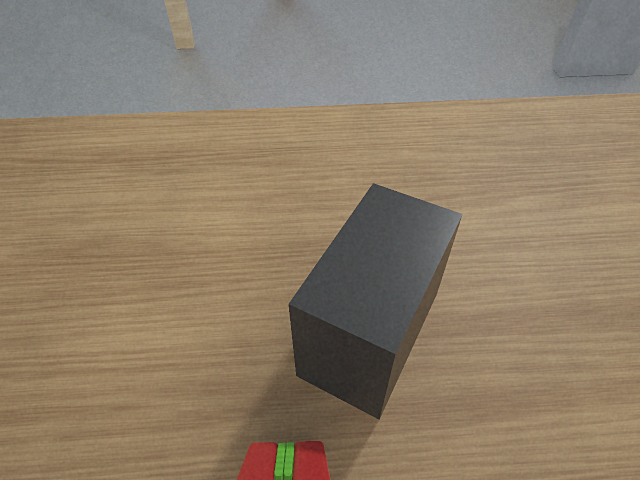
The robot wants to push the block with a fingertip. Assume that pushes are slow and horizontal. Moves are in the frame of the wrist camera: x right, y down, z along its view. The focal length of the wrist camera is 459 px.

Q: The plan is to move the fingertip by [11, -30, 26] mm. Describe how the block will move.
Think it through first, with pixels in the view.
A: The push goes from [287, 468] to [323, 345].
In the view, it goes mostly up.
The center of mass is at [376, 298]. Projected to the push's height, it's at [374, 311].
The push's line passes left of the center of mass.
Pushing up, left of the center of mass, turns it clockwise.
Answer: It slides, and turns clockwise by about 5° (seen from above).
